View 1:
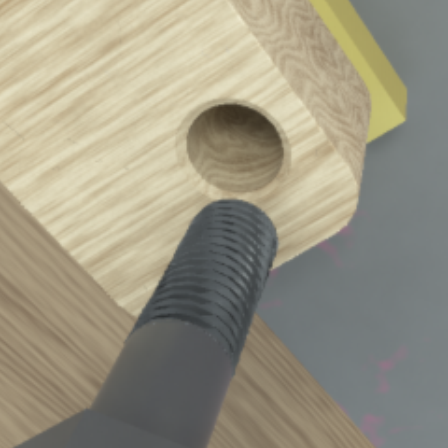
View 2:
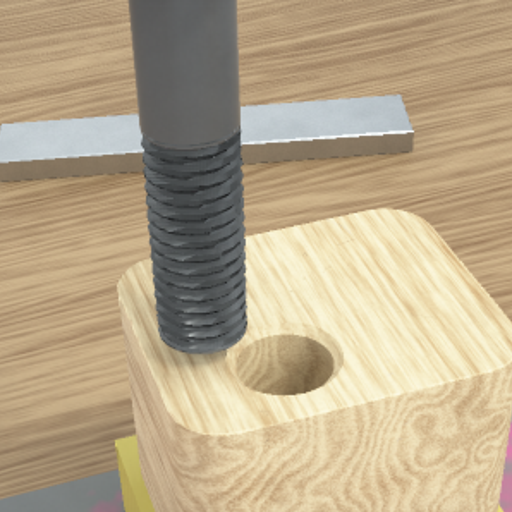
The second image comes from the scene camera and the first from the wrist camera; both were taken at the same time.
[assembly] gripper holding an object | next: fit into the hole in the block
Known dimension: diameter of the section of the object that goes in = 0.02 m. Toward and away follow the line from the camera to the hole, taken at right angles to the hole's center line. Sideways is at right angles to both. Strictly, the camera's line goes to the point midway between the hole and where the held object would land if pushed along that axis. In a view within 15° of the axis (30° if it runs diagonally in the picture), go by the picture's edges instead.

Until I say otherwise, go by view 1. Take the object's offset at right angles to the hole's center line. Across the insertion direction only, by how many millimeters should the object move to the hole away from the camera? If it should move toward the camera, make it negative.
-16.7 mm
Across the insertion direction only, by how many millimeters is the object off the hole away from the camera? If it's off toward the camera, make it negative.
+16.7 mm
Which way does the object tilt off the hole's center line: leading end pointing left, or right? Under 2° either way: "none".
none
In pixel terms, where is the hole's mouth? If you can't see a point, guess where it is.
[233, 153]
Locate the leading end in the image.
[235, 235]
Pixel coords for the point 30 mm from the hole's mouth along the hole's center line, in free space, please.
[204, 215]
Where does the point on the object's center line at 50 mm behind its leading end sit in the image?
[175, 370]
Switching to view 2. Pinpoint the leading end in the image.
[202, 329]
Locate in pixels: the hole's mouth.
[284, 357]
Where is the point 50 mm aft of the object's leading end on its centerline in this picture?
[189, 117]
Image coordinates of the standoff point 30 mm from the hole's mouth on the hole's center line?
[282, 240]
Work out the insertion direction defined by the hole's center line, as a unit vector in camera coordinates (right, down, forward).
[0.06, 0.75, 0.66]
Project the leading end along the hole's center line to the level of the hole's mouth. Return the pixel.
[204, 345]
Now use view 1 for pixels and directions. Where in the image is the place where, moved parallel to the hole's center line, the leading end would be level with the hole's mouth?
[239, 226]
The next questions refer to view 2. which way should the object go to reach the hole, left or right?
right
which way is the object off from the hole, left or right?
left
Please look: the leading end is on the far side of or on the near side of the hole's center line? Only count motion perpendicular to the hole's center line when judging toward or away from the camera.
far side
